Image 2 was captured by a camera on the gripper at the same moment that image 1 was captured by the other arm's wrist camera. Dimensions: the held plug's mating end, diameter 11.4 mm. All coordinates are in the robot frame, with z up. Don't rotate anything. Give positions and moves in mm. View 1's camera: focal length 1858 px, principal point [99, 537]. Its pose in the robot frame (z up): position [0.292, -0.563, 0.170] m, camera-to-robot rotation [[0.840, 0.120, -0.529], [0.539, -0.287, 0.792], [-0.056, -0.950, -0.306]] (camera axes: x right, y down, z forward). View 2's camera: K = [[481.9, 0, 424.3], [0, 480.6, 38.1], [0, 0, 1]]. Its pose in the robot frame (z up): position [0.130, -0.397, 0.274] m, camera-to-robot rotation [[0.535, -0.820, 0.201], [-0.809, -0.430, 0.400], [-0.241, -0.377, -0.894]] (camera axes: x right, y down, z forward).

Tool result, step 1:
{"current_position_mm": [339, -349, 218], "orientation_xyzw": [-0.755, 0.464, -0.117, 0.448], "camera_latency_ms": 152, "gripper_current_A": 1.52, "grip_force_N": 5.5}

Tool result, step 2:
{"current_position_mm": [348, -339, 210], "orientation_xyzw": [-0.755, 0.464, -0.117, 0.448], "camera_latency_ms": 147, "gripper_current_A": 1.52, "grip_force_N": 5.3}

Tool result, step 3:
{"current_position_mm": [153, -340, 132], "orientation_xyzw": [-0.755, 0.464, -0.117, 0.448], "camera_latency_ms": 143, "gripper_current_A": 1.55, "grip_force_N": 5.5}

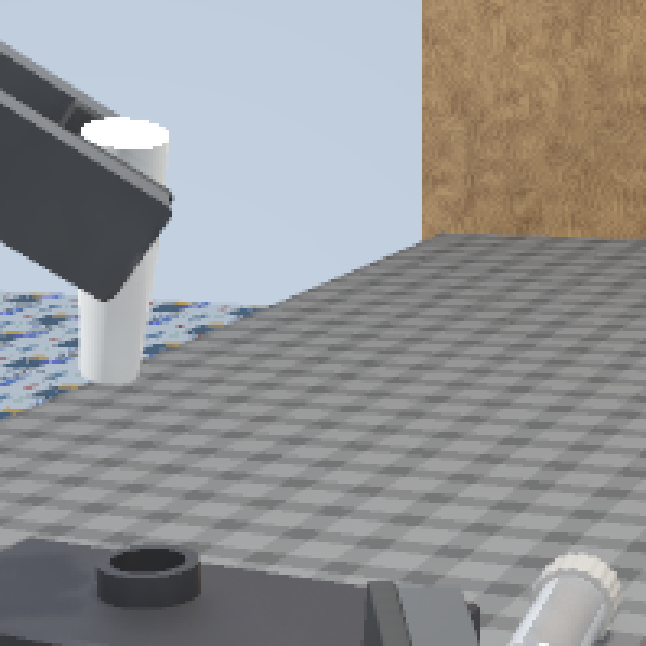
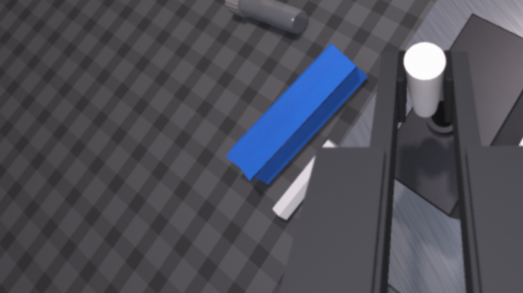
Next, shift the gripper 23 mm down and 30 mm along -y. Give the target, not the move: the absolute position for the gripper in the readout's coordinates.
[153, -370, 109]

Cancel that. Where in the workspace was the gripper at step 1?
[339, -349, 218]
